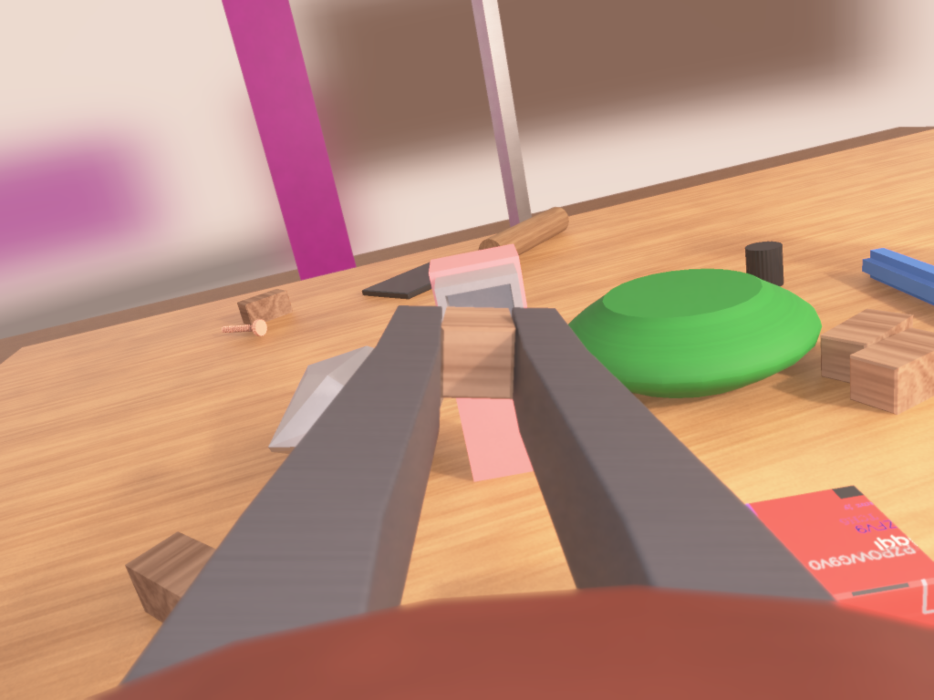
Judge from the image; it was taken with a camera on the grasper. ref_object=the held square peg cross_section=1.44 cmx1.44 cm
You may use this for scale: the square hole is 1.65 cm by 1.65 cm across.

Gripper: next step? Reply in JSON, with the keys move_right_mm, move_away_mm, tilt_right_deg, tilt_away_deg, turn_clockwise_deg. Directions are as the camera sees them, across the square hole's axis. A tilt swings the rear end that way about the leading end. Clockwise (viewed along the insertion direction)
{"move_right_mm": 2.2, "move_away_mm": -0.4, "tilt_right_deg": 1, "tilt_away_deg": 9, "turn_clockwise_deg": -12}
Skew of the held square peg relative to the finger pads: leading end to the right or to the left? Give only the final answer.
Right
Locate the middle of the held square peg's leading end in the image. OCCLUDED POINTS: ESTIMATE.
(476, 337)
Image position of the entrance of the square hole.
(483, 320)
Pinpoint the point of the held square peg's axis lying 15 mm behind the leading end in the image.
(476, 350)
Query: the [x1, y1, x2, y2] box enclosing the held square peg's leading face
[448, 309, 505, 365]
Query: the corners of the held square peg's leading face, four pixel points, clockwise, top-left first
(449, 309), (505, 310), (503, 365), (448, 363)
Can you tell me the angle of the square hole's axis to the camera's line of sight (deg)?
18°
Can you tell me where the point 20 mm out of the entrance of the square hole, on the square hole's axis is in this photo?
(487, 347)
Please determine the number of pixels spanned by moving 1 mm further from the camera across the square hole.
3.8
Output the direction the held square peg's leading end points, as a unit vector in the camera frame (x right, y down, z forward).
[0.01, -0.19, 0.98]
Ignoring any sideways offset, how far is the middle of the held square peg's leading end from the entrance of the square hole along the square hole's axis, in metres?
0.011 m
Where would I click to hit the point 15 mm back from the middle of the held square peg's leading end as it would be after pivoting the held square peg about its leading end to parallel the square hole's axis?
(479, 359)
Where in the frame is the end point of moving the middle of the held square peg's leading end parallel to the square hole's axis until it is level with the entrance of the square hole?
(475, 323)
